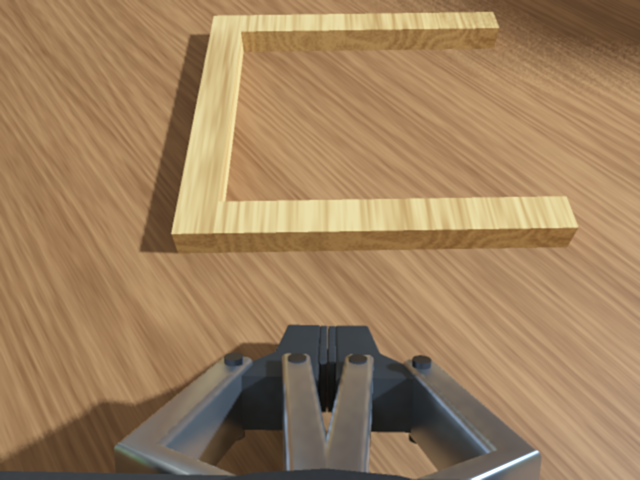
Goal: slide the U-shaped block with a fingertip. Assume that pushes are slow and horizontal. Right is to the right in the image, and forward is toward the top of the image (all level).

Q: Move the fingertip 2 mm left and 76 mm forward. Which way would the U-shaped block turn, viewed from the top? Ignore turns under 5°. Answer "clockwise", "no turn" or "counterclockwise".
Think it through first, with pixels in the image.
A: The push goes from [327, 347] to [320, 164].
In the image, it goes mostly up.
The center of mass is at [320, 113].
The push's line passes through the center of mass.
Pushing up, through the center of mass, slides it with almost no turn.
Answer: no turn
